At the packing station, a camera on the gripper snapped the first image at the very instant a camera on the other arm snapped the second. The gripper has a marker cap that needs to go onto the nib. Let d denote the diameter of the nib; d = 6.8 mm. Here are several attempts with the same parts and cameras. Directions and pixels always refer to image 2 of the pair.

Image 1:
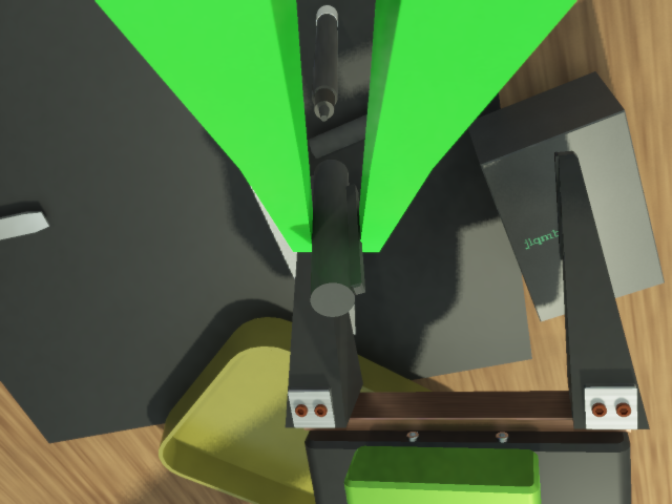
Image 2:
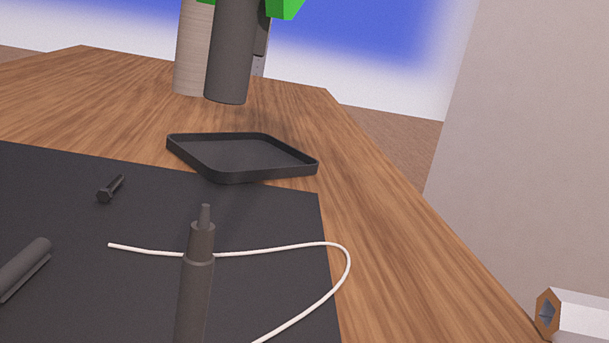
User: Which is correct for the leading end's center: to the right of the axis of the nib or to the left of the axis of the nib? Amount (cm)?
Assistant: right, 0.10 cm
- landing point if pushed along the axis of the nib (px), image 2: [209, 212]
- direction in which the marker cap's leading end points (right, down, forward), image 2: [-0.20, 0.93, 0.32]
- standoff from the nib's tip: 2.79 cm

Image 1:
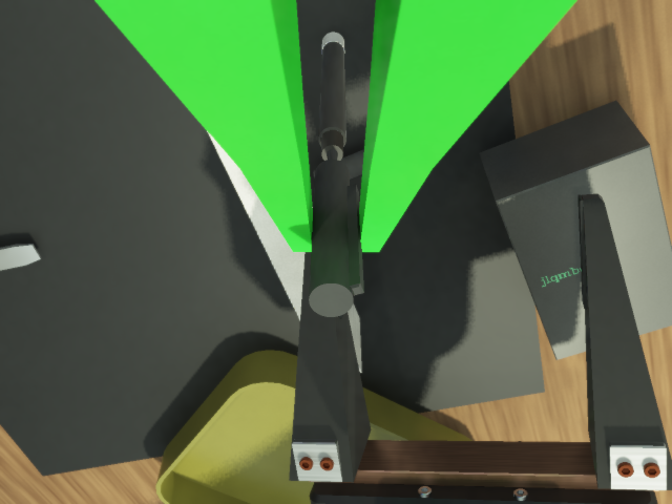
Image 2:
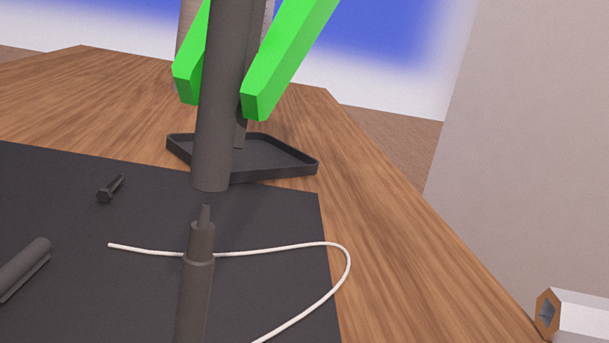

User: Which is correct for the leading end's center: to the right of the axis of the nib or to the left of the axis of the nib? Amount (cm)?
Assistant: 0.00 cm
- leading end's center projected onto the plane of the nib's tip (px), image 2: [205, 205]
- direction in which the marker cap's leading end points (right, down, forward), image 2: [-0.19, 0.93, 0.32]
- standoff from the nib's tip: 0.53 cm

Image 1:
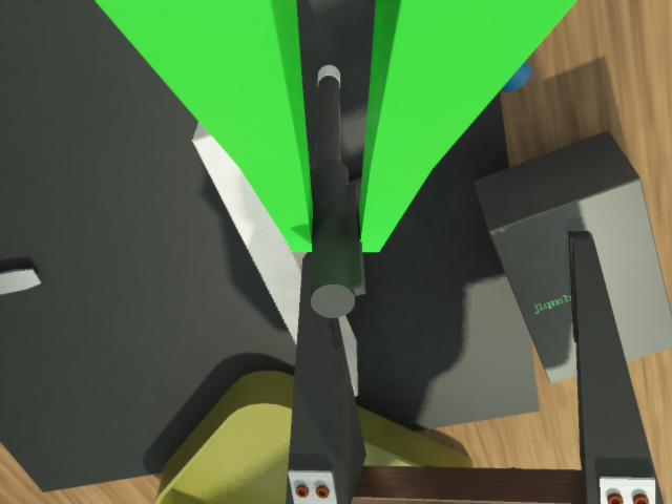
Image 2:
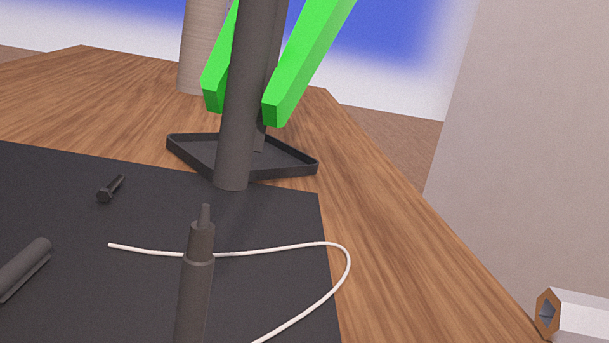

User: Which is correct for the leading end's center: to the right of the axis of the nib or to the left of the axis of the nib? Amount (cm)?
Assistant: right, 0.53 cm
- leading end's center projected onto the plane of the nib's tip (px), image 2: [228, 191]
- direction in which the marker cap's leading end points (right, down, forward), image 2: [-0.20, 0.92, 0.33]
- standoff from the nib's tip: 0.19 cm
